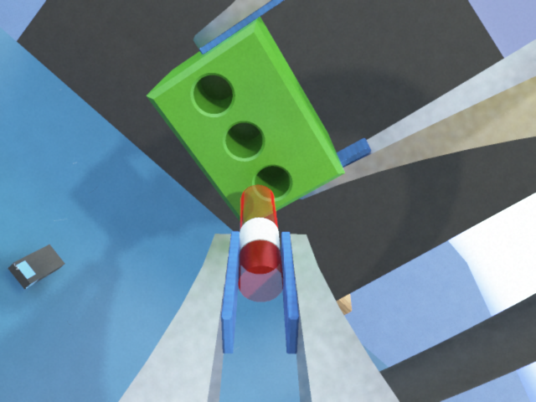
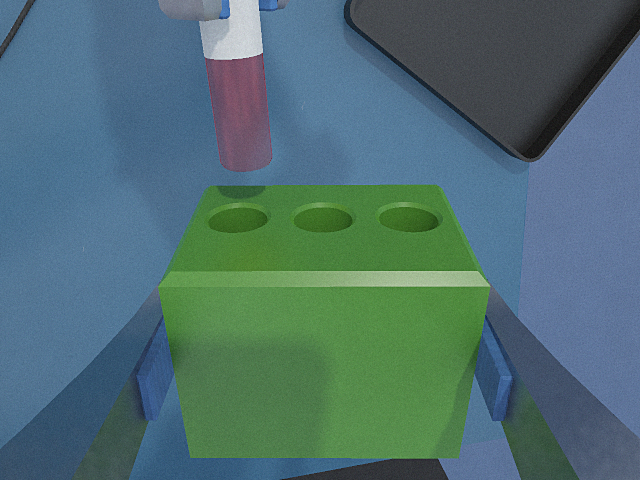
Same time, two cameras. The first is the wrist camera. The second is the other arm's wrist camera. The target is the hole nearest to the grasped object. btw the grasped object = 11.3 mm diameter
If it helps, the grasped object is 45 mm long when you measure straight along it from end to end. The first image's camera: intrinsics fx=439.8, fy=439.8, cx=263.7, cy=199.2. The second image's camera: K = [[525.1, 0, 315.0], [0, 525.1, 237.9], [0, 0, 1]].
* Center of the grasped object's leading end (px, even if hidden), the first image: (257, 198)
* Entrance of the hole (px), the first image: (272, 183)
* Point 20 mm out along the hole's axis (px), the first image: (273, 209)
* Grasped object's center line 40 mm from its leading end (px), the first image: (260, 271)
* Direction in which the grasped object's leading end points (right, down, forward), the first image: [-0.03, -0.47, 0.88]
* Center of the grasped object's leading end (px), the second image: (246, 162)
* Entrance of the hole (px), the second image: (237, 216)
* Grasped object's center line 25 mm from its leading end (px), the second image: (232, 40)
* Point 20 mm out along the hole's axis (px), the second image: (229, 127)
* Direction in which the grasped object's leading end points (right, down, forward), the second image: [0.05, 0.87, 0.50]
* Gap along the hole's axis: 10.6 mm
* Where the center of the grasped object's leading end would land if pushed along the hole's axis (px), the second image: (250, 207)
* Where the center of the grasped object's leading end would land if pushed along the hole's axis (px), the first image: (257, 185)

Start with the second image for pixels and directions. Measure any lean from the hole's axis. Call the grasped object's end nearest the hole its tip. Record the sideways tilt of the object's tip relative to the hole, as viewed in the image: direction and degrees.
Right, 2°

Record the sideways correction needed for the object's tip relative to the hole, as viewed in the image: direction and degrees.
Left, 2°

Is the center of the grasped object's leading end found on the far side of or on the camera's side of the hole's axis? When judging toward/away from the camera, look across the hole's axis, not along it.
Far side

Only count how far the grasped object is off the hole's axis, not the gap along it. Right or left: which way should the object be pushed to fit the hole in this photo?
It should be pushed to the left.

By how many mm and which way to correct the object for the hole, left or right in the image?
2.9 mm left

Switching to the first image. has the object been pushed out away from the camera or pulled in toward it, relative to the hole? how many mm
pushed out away from the camera, 0.6 mm

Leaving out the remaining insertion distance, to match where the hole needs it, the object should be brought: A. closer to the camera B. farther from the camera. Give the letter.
A

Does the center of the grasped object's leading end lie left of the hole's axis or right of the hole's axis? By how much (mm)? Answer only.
Left, 5.2 mm

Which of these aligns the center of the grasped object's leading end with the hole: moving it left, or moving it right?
Right
